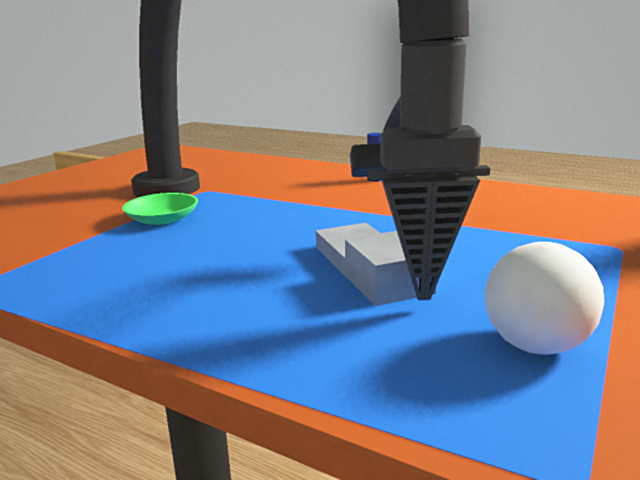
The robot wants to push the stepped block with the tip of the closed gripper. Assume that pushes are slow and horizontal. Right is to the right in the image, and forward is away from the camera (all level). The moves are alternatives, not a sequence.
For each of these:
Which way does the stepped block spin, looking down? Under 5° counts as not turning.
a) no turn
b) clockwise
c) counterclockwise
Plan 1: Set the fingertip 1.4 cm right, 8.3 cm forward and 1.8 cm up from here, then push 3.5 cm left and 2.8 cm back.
b
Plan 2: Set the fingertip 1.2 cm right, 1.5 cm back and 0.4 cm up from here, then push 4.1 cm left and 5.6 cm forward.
b
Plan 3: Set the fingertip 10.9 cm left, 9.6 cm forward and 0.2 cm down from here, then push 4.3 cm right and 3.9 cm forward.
b
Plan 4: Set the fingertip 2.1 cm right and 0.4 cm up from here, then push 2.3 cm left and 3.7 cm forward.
a
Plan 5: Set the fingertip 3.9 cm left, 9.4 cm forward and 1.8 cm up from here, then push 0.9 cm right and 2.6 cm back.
a
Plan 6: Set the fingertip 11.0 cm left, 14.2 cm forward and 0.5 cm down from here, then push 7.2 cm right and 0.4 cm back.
b
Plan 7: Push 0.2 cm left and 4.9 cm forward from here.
c
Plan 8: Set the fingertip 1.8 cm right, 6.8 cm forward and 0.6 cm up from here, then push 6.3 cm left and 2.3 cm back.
b
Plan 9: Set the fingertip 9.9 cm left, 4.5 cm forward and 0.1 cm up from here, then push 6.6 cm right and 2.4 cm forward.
a
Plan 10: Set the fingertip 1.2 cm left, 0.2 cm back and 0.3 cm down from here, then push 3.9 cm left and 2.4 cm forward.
b
